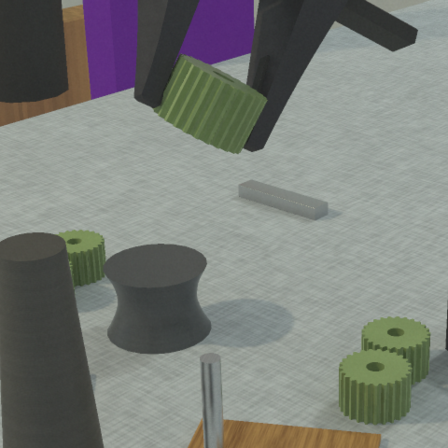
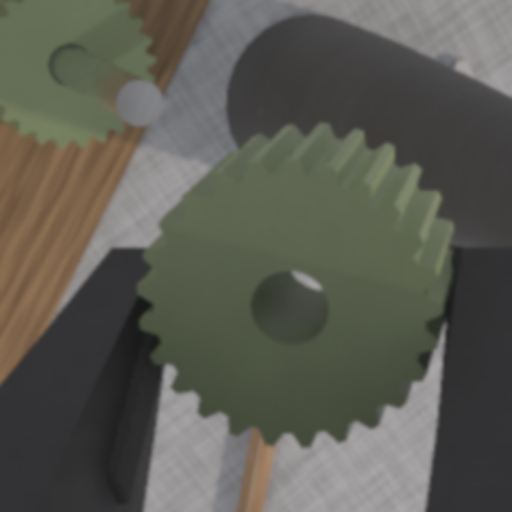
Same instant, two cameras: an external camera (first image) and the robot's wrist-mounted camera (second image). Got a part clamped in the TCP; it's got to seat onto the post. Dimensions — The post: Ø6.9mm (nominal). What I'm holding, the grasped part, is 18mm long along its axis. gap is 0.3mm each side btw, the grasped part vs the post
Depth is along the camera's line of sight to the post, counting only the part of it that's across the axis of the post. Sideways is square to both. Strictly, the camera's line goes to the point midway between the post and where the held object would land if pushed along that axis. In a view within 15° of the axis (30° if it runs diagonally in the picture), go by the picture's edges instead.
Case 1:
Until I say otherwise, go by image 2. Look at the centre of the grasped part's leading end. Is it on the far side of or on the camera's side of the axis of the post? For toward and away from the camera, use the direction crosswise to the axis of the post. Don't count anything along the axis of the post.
Far side

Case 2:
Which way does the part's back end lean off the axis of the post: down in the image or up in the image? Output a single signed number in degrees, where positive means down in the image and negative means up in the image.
+18

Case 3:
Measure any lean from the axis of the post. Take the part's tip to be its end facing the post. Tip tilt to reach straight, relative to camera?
25° toward the camera.

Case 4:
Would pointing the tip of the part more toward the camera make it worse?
No
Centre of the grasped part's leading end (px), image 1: (196, 130)
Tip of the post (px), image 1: (210, 358)
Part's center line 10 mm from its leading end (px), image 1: (211, 101)
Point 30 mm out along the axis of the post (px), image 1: (206, 274)
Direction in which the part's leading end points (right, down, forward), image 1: [-0.47, 0.86, 0.18]
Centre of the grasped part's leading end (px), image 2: (321, 256)
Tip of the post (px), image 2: (139, 103)
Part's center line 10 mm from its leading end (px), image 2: (305, 283)
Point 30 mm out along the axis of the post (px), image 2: (199, 135)
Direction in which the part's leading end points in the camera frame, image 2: [0.00, -0.29, 0.96]
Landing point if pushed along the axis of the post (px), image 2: (138, 141)
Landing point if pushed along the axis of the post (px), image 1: (207, 349)

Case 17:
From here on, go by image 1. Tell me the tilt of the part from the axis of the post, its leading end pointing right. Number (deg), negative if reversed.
-29

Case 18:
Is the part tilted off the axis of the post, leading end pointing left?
Yes
